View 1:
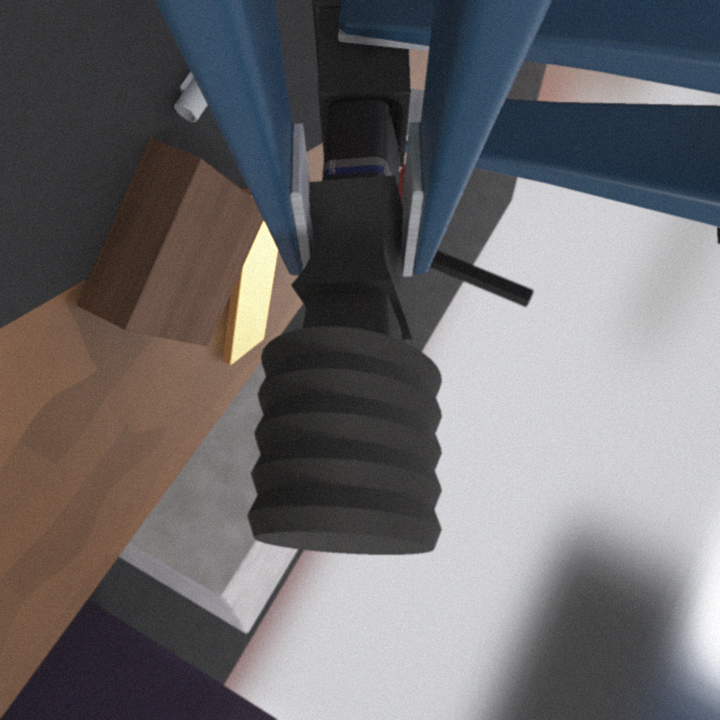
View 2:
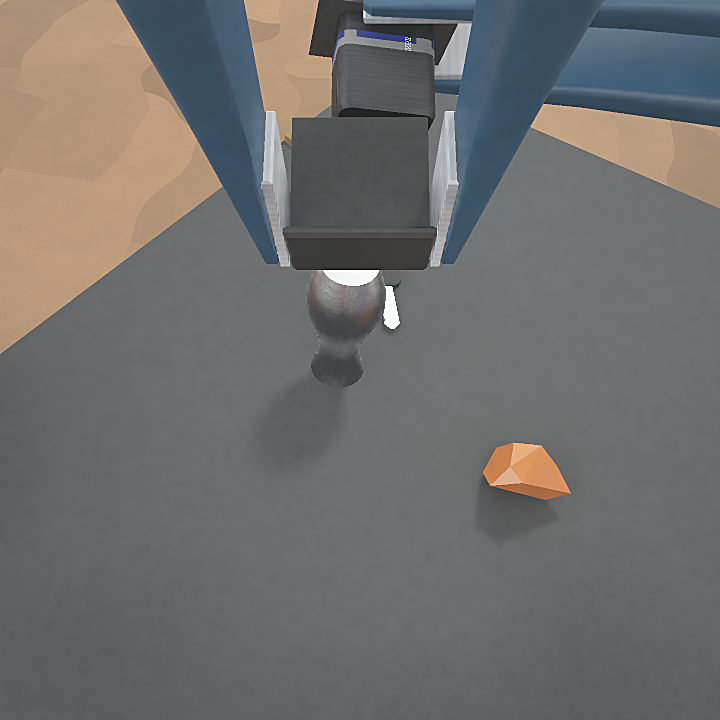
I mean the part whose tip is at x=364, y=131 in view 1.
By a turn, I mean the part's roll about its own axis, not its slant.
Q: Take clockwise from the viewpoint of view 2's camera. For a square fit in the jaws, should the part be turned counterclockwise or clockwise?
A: Counterclockwise
